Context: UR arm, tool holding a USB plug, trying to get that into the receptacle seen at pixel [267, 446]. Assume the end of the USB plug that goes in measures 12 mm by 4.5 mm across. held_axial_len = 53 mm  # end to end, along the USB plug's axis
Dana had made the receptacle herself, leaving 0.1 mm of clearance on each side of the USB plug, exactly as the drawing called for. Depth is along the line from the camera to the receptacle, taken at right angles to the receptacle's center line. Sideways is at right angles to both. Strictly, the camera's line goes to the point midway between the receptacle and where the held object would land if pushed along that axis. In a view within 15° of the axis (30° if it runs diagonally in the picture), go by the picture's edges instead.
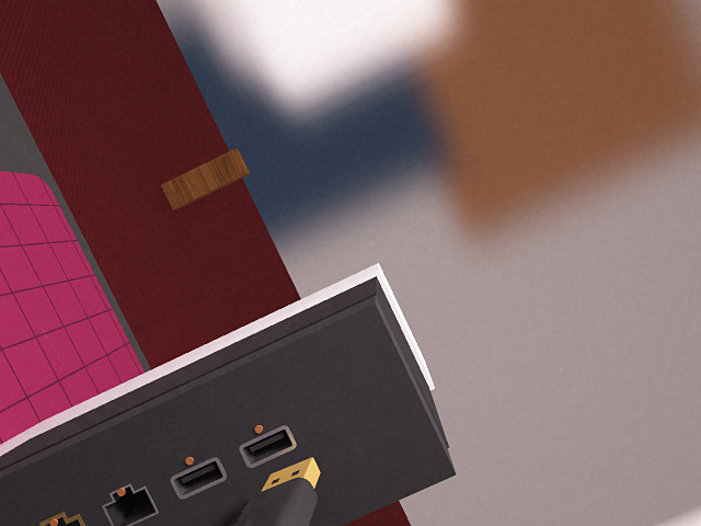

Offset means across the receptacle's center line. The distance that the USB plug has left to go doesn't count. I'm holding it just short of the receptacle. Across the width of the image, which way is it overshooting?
To the right.
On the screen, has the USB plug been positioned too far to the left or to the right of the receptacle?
It has been positioned too far to the right.
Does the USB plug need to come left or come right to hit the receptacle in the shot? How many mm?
Left, 9.0 mm
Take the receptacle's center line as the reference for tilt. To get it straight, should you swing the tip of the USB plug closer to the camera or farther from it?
farther
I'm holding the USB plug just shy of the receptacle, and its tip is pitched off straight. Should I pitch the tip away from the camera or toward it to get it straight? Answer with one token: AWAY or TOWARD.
AWAY
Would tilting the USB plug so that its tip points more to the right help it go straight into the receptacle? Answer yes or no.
no
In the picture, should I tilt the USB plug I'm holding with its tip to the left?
Yes
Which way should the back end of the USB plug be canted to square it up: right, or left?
It should be canted right.
